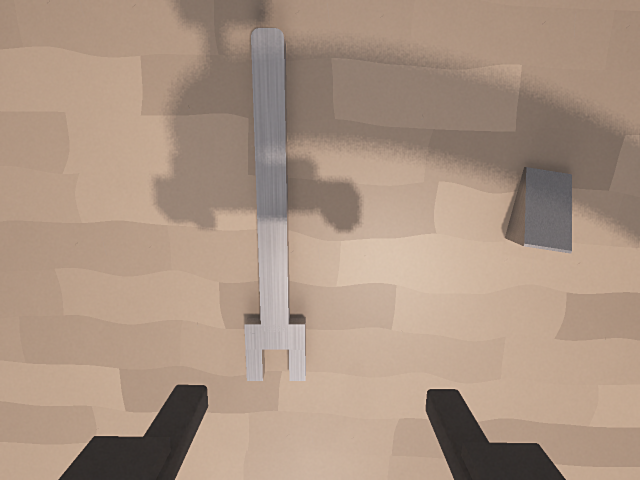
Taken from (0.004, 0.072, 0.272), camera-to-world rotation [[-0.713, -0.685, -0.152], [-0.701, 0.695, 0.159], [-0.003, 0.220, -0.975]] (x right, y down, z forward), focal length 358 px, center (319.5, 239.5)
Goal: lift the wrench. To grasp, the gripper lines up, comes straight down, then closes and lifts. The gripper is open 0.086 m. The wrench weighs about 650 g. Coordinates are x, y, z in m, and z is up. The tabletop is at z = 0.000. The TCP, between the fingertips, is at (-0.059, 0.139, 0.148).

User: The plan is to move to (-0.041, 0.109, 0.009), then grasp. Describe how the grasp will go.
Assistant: A finger hits the wrench on the way in.

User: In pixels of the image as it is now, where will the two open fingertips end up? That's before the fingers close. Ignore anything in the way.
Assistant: (271, 237) and (385, 239)
